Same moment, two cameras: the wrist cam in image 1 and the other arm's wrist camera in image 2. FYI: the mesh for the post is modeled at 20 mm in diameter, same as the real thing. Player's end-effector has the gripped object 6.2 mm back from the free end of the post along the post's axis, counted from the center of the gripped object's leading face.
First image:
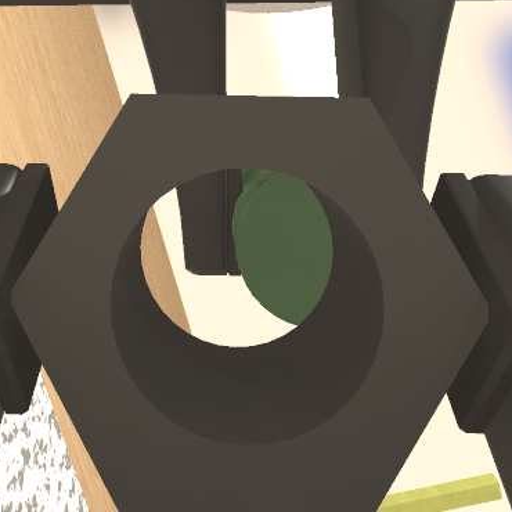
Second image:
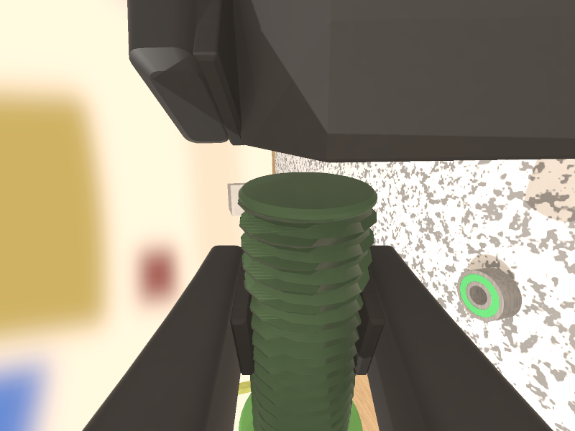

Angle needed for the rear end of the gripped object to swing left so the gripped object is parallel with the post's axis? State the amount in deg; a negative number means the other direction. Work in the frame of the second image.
-2
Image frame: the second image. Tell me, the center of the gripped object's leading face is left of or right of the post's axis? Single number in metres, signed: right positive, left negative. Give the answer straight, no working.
0.0097
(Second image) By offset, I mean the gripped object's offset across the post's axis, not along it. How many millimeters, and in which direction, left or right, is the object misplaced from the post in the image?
9.7 mm, right
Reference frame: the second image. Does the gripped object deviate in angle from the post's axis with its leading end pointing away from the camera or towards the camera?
Towards
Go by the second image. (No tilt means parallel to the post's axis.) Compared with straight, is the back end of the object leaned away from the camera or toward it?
Away from the camera
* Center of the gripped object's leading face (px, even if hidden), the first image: [236, 249]
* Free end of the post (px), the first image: [316, 247]
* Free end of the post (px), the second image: [306, 186]
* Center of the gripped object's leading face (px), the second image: [383, 142]
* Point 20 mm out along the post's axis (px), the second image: [311, 15]
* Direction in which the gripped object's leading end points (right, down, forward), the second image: [0.02, 0.94, 0.34]
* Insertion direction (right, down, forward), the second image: [0.00, 0.93, 0.38]
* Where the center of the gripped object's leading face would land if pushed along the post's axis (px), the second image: [377, 188]
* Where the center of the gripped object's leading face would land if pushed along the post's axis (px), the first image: [234, 238]
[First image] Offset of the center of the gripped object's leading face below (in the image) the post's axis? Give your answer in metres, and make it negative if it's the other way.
-0.0010
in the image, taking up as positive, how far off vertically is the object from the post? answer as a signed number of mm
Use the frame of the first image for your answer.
+1.0 mm
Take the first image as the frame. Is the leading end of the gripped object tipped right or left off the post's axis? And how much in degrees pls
Left, 1°
